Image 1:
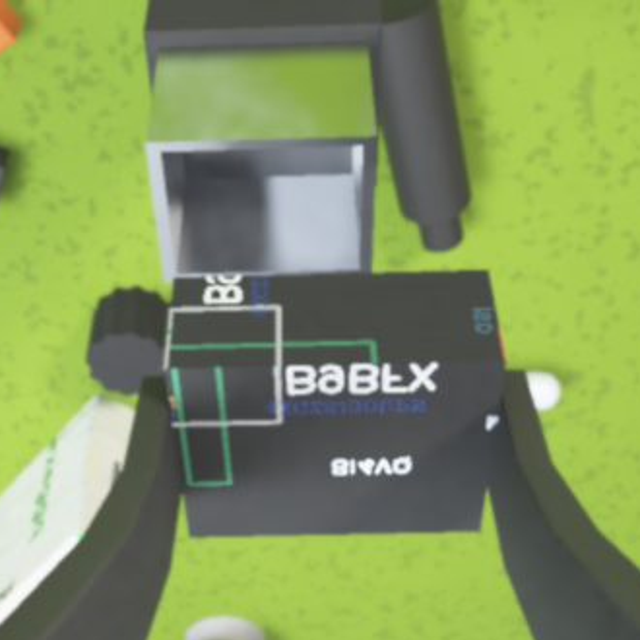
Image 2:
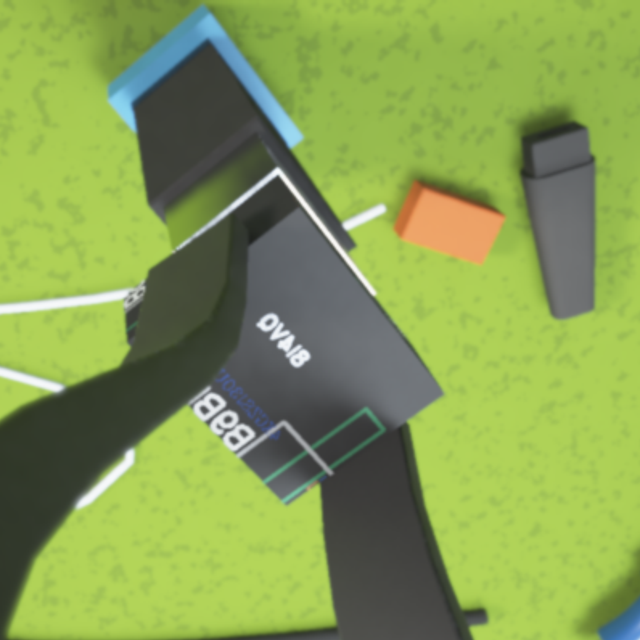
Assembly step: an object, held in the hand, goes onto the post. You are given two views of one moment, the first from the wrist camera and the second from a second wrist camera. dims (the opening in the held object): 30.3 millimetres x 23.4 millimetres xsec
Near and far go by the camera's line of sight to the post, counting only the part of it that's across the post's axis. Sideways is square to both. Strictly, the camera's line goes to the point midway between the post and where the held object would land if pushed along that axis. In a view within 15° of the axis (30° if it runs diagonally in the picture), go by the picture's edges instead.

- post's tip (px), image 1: x=264, y=213
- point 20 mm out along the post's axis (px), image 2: x=298, y=322
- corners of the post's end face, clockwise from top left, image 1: x=145, y=142, x=376, y=136, x=372, y=276, x=164, y=282
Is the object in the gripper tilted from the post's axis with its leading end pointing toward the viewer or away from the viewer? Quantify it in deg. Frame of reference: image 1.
0.0°
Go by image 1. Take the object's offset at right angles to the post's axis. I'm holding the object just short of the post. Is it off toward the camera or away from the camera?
It's off toward the camera.
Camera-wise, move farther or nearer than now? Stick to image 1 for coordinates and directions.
Farther
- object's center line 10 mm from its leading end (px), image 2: x=286, y=353
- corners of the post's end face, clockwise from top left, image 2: x=172, y=252, x=277, y=168, x=375, y=293, x=275, y=368
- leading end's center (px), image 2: x=273, y=321
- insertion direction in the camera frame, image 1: [0.00, -0.74, 0.67]
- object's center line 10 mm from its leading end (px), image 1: x=333, y=426
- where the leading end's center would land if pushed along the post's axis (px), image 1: x=323, y=204
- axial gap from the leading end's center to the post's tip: 30.8 mm
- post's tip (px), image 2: x=276, y=273
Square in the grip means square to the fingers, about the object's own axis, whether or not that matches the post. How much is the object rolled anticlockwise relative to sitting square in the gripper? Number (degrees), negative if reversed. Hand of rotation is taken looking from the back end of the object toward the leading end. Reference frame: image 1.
-0.1
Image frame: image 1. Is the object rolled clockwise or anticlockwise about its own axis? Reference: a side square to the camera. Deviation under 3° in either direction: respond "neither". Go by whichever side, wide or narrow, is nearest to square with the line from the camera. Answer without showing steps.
neither
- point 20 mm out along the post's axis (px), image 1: x=262, y=311
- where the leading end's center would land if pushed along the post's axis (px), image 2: x=243, y=244
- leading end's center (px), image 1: x=330, y=363
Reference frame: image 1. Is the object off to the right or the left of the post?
It's off to the right.
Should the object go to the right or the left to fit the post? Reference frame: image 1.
It should go to the left.
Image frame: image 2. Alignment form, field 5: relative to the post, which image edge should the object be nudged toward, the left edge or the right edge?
Right edge
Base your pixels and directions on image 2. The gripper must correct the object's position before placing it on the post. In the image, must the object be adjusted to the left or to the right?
To the right
